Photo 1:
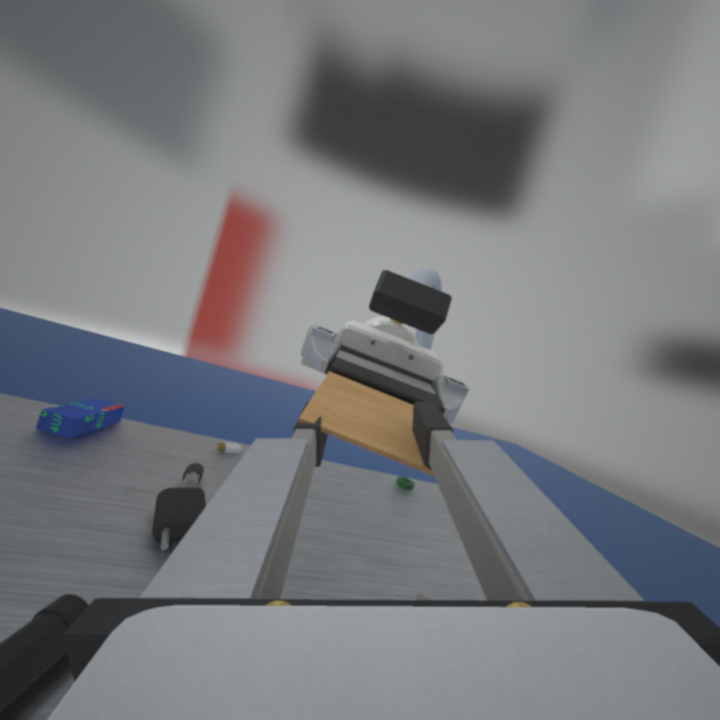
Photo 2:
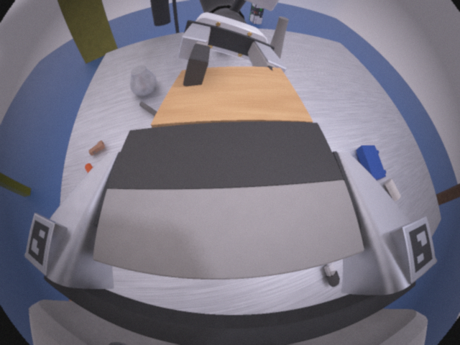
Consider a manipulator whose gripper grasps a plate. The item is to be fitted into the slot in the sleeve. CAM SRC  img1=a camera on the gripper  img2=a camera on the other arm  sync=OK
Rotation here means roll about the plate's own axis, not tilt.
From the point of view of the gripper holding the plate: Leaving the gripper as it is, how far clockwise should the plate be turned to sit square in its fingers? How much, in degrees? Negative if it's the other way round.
-20.9
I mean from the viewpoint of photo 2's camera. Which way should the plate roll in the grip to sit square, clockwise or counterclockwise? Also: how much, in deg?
clockwise, 20.9°
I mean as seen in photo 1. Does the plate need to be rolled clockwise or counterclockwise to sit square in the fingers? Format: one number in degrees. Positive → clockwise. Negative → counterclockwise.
-20.9
